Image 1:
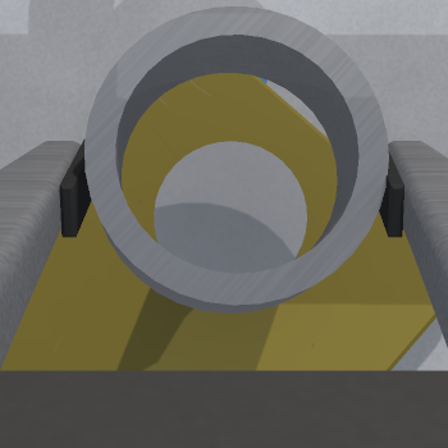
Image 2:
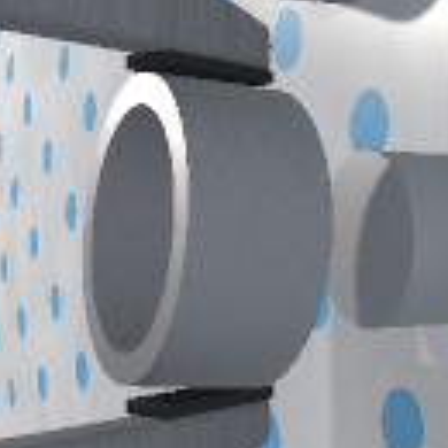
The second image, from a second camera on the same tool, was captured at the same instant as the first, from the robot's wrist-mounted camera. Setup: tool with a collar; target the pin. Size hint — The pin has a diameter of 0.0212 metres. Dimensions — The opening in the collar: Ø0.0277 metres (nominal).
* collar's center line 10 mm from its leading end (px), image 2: (179, 232)

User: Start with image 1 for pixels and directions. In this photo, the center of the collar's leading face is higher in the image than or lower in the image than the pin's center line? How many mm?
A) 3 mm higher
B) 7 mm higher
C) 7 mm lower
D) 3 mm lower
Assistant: A
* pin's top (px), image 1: (230, 216)
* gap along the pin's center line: 12 mm
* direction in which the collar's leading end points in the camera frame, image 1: [-0.07, 0.22, 0.97]

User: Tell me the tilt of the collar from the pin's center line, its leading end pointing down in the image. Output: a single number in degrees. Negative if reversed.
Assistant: 0

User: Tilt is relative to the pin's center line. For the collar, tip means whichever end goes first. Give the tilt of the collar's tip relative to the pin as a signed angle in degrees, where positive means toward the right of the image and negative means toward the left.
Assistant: -4°

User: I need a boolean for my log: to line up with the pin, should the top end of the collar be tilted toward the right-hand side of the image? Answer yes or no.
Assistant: no
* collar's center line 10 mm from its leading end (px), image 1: (234, 161)
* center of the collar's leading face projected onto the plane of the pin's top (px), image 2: (349, 238)
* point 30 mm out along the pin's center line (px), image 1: (226, 178)
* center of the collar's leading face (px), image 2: (259, 238)
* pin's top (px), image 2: (363, 239)
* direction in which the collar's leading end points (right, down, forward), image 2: [0.89, 0.07, 0.46]
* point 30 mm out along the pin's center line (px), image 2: (122, 240)
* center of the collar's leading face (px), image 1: (230, 176)
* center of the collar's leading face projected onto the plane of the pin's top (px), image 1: (231, 192)
